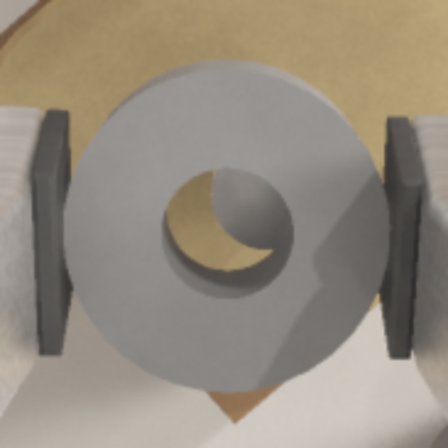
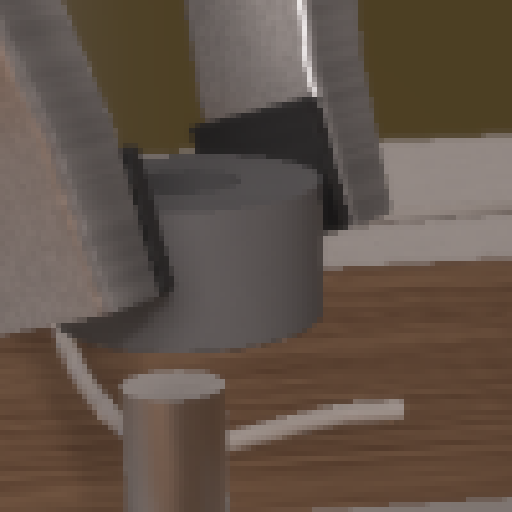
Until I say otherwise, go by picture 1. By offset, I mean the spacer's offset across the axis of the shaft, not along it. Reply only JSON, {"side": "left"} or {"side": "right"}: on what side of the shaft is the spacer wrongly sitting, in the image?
{"side": "left"}

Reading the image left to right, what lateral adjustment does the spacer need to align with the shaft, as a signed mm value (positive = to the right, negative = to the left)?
+4.0 mm

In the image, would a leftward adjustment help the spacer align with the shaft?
No
